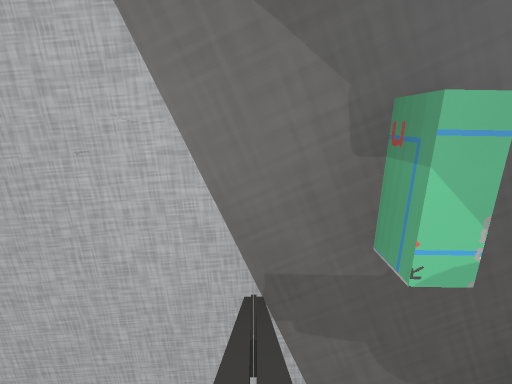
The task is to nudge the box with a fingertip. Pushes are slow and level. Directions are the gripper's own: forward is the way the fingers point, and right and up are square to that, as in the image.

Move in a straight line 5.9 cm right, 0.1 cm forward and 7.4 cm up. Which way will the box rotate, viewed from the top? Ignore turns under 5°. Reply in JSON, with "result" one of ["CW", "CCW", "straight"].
{"result": "CW"}

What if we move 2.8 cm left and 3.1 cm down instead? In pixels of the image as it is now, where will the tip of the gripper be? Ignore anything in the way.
(188, 371)

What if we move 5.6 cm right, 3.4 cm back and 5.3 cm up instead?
(508, 223)

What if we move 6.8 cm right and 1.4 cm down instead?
(417, 340)

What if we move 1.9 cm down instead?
(253, 349)
